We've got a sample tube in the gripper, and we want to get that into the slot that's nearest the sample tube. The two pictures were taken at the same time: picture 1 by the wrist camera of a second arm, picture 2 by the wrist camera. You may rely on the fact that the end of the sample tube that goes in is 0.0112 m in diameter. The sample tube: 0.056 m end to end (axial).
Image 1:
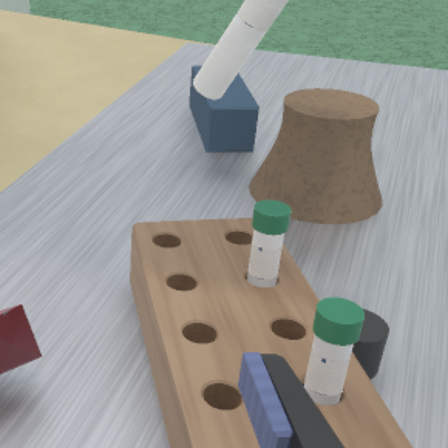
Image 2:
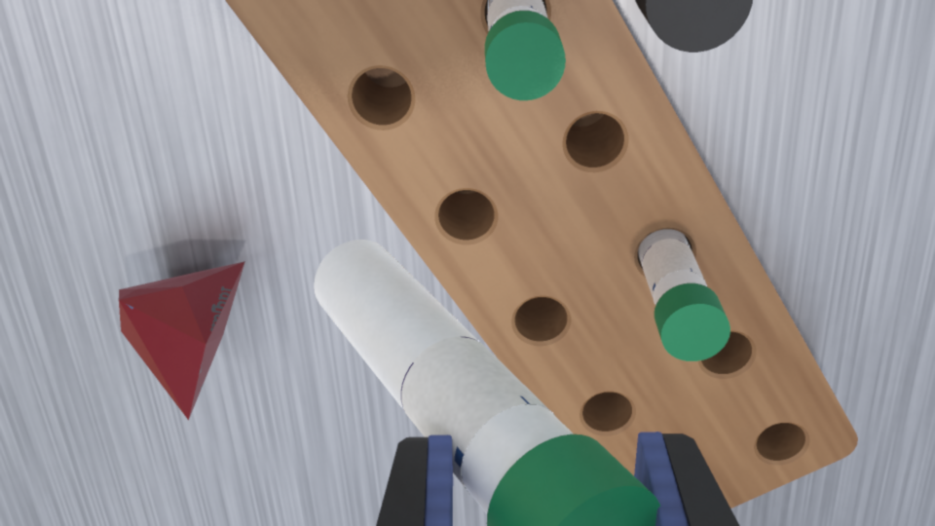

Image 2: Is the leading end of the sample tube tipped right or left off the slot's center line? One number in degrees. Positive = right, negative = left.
-27
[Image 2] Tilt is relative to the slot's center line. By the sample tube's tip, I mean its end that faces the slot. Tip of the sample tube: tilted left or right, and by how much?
Left by 27°
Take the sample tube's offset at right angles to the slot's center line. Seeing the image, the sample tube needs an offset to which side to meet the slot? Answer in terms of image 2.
The left
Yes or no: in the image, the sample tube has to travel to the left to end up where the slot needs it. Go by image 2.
Yes
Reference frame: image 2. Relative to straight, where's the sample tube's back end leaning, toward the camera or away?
It's leaning toward the camera.
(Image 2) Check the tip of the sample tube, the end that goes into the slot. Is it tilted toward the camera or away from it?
Away from it
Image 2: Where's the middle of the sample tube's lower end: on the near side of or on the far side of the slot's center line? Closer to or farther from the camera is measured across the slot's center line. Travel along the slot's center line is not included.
Near side
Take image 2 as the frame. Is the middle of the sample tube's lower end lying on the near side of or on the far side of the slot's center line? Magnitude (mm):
3.5 mm to the near side
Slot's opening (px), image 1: [181, 280]
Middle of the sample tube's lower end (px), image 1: [206, 90]
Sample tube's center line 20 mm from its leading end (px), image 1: [238, 41]
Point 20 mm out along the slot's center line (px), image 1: [185, 237]
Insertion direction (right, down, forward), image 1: [0.02, 0.86, 0.50]
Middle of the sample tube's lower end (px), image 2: [351, 275]
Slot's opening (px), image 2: [381, 98]
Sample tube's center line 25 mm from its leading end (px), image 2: [436, 369]
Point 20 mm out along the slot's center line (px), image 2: [373, 134]
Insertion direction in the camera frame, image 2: [-0.01, -0.49, 0.87]
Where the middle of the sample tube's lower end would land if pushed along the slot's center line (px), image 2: [389, 83]
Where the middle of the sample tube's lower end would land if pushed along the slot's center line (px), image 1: [189, 278]
